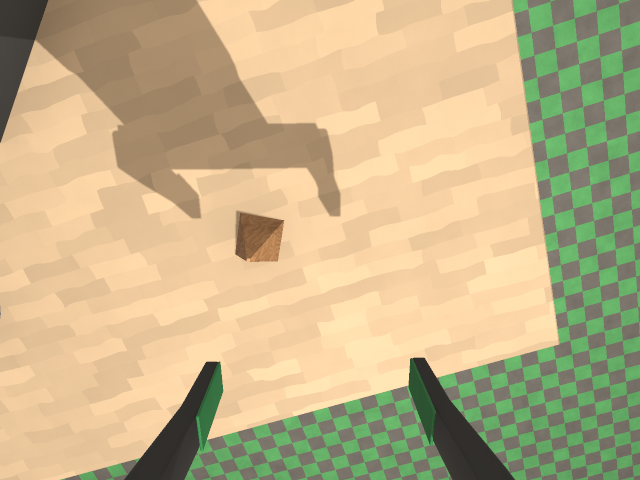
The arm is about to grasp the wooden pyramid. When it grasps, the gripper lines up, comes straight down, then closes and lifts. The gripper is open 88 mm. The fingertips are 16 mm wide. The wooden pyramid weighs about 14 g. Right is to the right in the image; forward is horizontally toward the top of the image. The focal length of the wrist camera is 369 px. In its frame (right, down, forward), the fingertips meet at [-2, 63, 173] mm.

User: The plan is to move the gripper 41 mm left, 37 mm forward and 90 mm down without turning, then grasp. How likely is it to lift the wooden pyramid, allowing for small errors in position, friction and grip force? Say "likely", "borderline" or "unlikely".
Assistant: borderline
